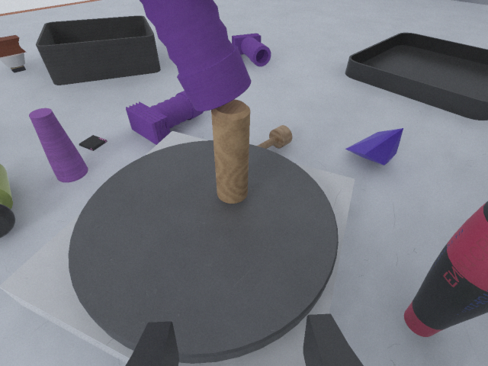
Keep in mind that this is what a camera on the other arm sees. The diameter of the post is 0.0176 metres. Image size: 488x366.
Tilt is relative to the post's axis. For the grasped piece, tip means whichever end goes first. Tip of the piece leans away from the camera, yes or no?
No
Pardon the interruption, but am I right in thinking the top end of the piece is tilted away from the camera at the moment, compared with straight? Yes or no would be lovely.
Yes
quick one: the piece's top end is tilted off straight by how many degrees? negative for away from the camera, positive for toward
-7°
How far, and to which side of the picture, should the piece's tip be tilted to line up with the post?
24° to the left
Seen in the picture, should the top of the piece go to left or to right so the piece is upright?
right
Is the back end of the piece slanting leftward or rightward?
It slants leftward.
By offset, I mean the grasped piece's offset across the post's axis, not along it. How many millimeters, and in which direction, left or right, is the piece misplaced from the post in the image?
3 mm, left
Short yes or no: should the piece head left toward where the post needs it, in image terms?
No
